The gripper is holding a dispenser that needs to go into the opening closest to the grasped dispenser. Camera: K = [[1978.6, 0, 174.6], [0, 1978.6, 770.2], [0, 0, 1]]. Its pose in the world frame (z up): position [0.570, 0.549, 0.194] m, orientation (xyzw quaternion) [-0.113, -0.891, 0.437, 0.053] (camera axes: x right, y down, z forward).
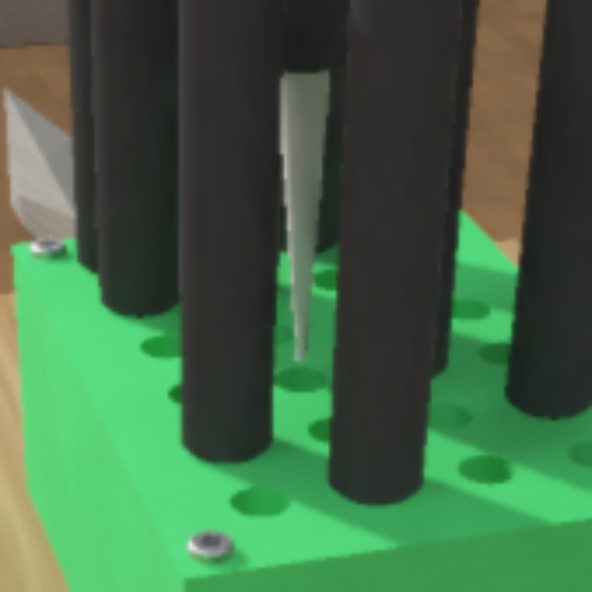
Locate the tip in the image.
(301, 359)
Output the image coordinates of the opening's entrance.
(300, 380)
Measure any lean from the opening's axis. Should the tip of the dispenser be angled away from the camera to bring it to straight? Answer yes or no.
no
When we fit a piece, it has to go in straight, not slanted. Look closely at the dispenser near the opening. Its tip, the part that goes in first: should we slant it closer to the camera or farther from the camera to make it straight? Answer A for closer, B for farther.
A
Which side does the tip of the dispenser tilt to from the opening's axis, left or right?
Right
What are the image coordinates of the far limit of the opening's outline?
(301, 368)
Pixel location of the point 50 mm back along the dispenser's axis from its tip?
(303, 44)
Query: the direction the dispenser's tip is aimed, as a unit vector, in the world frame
[-0.04, -0.04, -1.00]
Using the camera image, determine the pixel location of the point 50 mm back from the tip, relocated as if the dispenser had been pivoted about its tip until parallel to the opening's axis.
(313, 38)
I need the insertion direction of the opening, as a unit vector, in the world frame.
[0.00, 0.00, -1.00]
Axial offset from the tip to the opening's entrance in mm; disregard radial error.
4 mm
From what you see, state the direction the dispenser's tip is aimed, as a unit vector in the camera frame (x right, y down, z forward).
[0.03, 0.76, 0.65]
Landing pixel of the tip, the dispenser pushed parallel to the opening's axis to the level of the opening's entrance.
(300, 380)
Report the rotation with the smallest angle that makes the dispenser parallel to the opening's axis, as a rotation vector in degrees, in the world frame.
[2, -2, 0]
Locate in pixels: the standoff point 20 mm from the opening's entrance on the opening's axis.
(305, 261)
